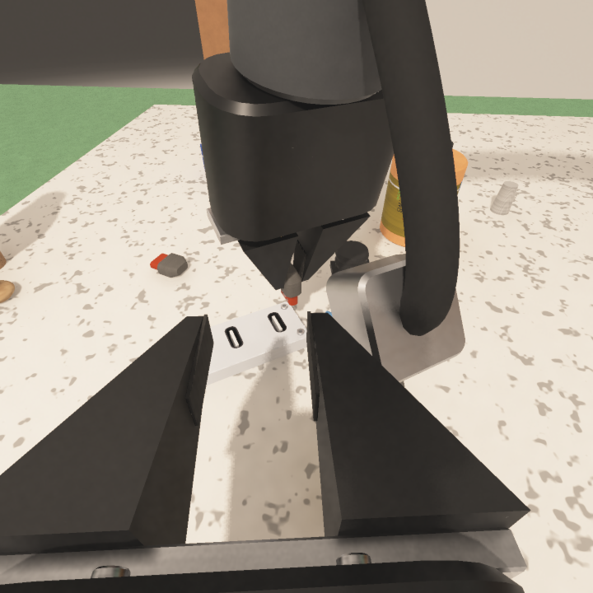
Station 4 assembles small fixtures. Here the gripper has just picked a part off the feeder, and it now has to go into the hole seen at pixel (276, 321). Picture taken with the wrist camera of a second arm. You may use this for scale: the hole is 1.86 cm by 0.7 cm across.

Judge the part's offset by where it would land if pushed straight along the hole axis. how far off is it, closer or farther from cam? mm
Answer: farther, 9.1 mm

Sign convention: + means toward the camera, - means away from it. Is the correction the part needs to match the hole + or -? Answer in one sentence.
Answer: The correction is +.

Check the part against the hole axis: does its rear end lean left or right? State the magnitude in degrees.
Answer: left, 2°

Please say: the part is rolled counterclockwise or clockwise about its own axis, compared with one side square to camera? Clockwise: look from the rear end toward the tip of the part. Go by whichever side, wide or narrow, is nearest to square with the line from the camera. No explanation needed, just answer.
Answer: counterclockwise

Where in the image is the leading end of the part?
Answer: [289, 297]

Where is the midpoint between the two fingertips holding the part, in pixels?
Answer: [288, 278]

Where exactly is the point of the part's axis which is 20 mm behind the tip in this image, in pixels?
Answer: [287, 275]

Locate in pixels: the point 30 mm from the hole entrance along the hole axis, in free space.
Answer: [275, 291]

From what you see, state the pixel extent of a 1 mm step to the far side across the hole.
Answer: 1.0

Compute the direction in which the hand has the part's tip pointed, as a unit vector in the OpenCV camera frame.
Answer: [0.03, 0.72, 0.70]

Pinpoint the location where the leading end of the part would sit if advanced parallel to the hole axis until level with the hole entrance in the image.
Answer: [289, 312]

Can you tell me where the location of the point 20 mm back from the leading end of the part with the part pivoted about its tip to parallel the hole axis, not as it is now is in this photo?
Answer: [288, 275]
